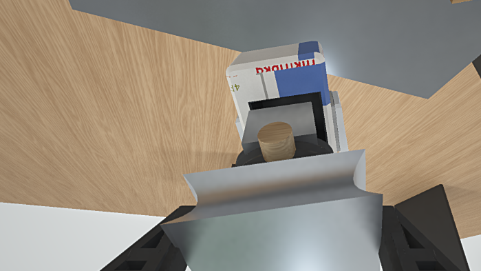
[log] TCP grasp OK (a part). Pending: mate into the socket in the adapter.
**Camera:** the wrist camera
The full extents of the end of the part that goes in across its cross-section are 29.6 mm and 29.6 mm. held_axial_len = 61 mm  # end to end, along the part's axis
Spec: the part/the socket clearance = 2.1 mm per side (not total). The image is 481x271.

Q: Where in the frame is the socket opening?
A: x=290, y=128

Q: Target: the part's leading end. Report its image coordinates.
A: x=285, y=129

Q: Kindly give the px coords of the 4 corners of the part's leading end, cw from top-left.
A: x=251, y=110, x=309, y=101, x=316, y=146, x=263, y=154

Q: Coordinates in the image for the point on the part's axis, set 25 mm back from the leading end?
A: x=285, y=166

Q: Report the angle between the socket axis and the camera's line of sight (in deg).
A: 32

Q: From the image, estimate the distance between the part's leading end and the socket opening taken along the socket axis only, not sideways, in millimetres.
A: 2.3

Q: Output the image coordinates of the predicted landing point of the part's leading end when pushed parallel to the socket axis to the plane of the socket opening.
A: x=285, y=127

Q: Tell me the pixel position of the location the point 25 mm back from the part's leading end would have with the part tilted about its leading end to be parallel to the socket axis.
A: x=280, y=161

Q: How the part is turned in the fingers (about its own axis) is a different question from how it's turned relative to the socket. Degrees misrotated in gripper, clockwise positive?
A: -7°

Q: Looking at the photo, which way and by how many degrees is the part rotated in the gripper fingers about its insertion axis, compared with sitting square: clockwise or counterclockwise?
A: counterclockwise, 7°

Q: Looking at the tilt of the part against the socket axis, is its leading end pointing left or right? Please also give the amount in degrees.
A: 4 degrees left

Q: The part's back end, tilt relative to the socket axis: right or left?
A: Right

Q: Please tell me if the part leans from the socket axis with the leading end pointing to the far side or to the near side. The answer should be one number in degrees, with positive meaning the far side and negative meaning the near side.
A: -5

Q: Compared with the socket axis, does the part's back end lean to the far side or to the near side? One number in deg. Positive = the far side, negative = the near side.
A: 5

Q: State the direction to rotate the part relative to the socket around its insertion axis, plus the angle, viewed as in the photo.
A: counterclockwise, 2°

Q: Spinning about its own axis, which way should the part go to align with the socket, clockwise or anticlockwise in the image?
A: It should go anticlockwise.
